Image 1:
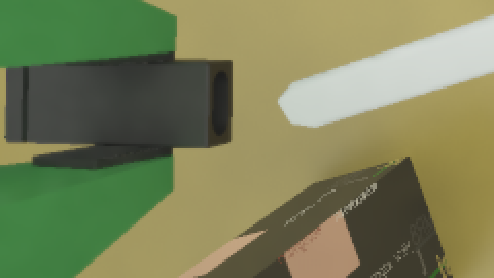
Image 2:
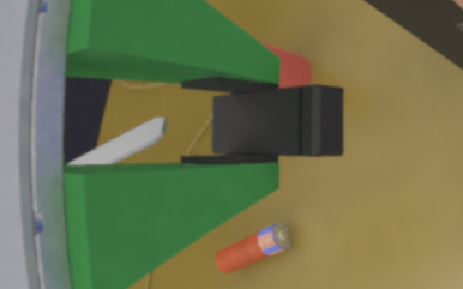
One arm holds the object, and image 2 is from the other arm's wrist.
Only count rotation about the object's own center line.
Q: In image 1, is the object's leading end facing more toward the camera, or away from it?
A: Away
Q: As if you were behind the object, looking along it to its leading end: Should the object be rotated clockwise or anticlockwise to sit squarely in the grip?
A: Clockwise
